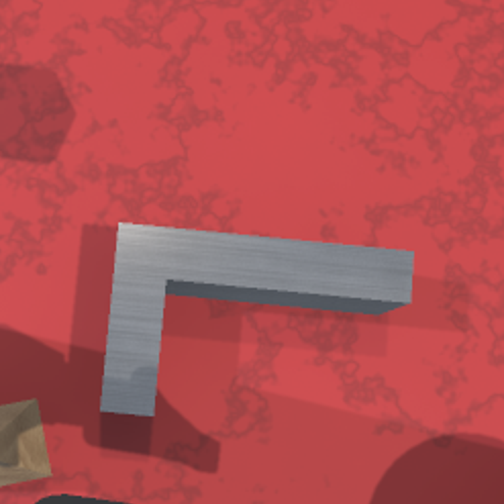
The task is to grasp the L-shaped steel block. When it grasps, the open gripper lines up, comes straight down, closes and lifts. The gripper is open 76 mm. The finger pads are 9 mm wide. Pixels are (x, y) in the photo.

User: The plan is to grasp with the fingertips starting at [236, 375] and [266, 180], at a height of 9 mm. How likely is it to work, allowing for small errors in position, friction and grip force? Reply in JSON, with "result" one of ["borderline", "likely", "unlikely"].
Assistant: {"result": "likely"}
